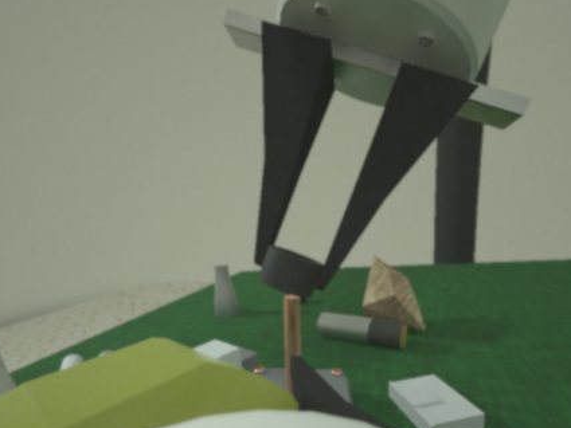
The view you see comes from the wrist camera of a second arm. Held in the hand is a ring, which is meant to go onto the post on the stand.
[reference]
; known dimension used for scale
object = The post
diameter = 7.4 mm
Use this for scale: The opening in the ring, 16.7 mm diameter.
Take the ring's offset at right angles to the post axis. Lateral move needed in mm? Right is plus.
3.0 mm
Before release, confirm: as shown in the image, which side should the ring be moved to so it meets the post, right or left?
Right
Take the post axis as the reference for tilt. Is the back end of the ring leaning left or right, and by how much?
Right, 21°
